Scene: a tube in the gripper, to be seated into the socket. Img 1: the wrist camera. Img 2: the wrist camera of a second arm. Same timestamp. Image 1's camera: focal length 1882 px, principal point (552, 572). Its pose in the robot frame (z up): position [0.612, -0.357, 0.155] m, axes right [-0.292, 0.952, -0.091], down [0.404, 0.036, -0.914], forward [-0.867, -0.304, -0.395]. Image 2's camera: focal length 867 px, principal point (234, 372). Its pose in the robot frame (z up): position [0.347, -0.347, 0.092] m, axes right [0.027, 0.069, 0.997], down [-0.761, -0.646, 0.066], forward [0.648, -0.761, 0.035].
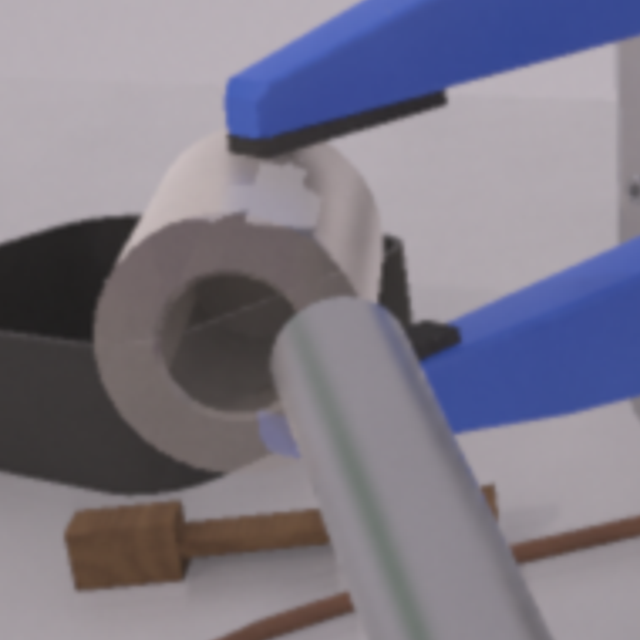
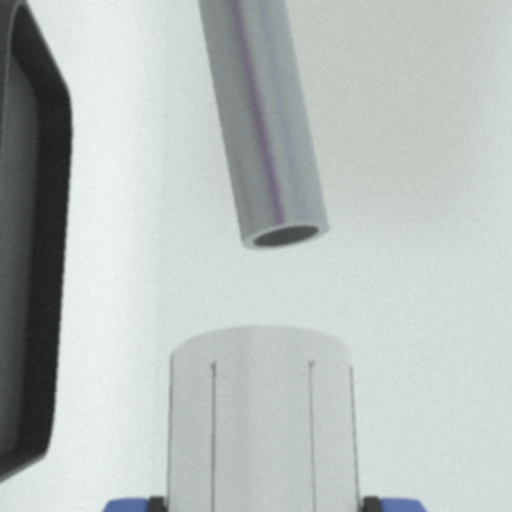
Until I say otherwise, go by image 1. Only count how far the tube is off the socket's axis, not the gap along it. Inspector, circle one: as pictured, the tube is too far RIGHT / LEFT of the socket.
Right

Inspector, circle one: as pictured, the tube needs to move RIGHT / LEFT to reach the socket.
Left

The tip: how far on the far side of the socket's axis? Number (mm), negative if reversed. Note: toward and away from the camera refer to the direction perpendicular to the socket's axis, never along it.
-7.2

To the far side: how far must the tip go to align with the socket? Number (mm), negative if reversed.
7.2

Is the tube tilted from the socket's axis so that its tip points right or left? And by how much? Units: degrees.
left, 16°

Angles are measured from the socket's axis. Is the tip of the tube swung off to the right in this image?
No.

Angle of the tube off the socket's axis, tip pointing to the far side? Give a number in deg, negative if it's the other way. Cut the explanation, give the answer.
-6

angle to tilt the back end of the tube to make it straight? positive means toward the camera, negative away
+6°
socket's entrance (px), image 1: (233, 347)
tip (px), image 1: (340, 359)
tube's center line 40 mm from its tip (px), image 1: (437, 590)
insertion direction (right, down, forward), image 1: [-0.05, -0.44, 0.90]
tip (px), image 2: (286, 236)
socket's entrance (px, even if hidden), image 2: (261, 361)
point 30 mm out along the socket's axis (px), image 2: (259, 199)
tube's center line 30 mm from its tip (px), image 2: (251, 53)
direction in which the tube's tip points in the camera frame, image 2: [0.17, 0.98, -0.12]
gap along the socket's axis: 15.7 mm
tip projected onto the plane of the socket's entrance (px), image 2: (288, 330)
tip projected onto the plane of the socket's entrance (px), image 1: (347, 310)

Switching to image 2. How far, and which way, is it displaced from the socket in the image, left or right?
4.2 mm right

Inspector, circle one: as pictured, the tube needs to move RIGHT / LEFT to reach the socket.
Left
